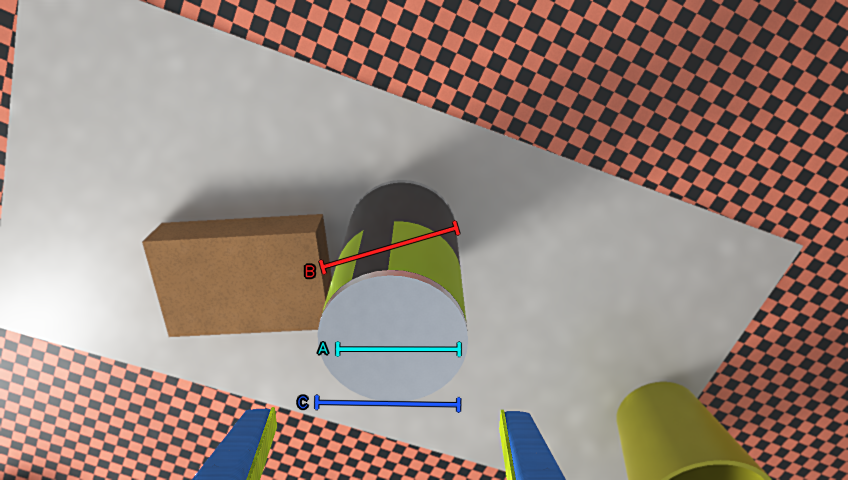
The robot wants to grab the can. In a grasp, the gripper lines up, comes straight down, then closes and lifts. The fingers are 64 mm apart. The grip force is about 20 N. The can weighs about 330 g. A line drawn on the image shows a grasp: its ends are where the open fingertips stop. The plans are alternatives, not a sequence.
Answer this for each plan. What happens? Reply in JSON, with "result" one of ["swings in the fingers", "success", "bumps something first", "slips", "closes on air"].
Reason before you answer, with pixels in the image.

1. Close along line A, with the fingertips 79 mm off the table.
Open fingertips: (337, 349) and (459, 349)
Way in: clear.
The fingers overlap it by 43 mm from their tips.
They meet a corner or a slope.
That's too steep for friction to hold.
Answer: {"result": "slips"}

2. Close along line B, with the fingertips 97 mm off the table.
Open fingertips: (322, 267) and (456, 227)
Way in: clear.
The fingers overlap it by 25 mm from their tips.
They meet a corner or a slope.
That's too steep for friction to hold.
Answer: {"result": "slips"}
